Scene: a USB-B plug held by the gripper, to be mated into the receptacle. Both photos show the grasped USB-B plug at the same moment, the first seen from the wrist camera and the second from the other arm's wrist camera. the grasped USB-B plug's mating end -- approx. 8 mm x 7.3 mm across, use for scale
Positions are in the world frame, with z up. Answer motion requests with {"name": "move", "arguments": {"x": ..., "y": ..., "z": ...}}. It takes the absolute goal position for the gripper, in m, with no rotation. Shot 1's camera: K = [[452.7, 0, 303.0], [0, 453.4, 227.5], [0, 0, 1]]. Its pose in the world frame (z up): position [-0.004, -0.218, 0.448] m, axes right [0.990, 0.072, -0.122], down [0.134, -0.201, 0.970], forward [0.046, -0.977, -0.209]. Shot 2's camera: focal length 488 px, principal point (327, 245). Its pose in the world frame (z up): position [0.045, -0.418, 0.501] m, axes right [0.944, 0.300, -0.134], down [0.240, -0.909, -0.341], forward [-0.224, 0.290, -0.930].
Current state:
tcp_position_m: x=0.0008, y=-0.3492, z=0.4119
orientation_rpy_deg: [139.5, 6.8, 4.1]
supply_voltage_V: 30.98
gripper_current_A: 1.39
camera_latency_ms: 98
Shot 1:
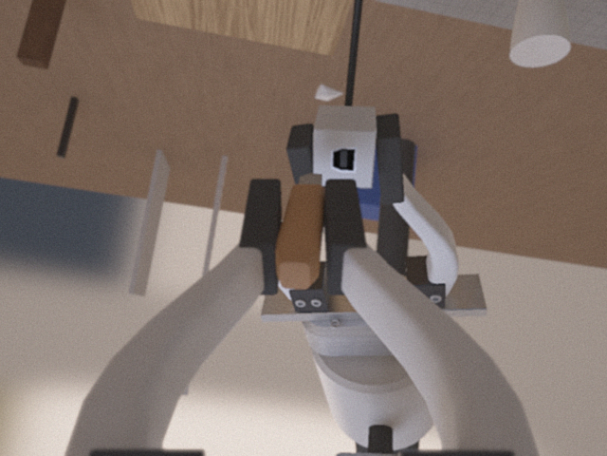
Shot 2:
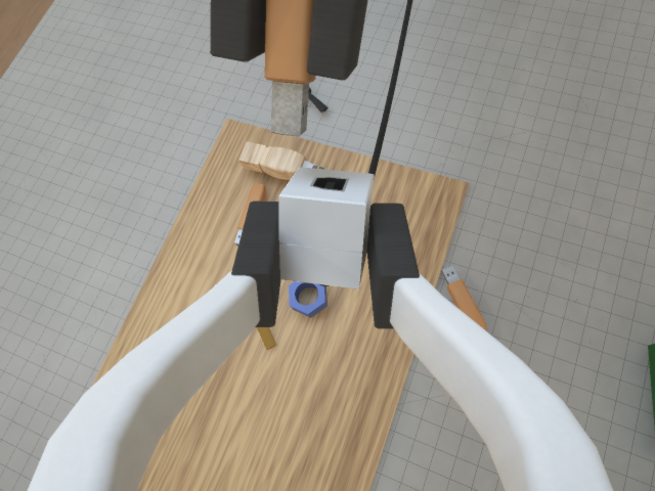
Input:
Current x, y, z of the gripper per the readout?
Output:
x=0.0008, y=-0.3492, z=0.4119
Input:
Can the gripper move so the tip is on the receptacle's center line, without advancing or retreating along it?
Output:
{"name": "move", "arguments": {"x": 0.0103, "y": -0.3454, "z": 0.4093}}
